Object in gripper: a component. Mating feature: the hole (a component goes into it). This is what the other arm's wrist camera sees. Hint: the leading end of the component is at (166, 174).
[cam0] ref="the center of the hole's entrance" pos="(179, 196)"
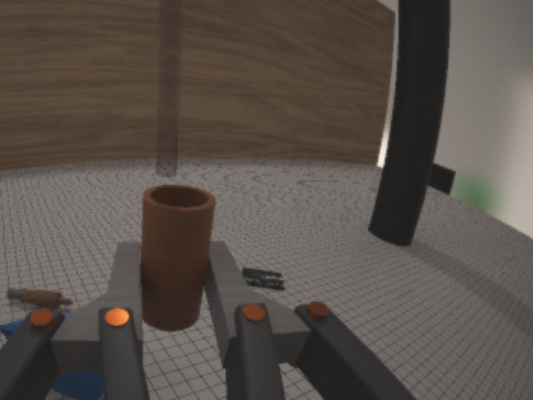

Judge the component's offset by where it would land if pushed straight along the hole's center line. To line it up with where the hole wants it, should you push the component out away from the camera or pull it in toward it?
Pull in
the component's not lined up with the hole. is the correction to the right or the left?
to the right
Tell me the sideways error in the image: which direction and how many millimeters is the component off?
Left, 3.6 mm
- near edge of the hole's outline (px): (179, 207)
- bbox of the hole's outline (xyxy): [150, 186, 208, 207]
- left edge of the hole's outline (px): (150, 194)
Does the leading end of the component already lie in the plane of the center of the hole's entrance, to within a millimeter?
no
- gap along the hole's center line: 2.8 mm
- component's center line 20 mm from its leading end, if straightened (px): (170, 96)
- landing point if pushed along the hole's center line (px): (165, 184)
